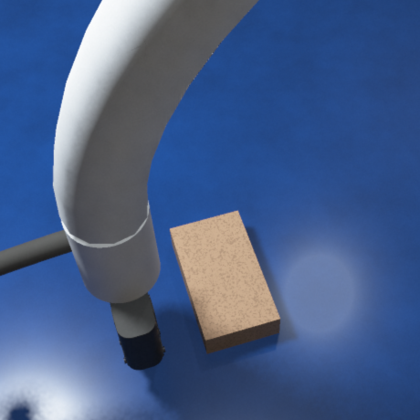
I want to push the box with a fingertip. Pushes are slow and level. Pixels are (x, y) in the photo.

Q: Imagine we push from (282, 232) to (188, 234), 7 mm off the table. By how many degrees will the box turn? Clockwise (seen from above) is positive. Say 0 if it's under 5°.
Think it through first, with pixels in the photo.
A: In the photo, it goes mostly left.
The center of mass is at (223, 279).
The push's line passes above the center of mass.
Pushing left, above the center of mass, turns it counterclockwise.
Answer: -46
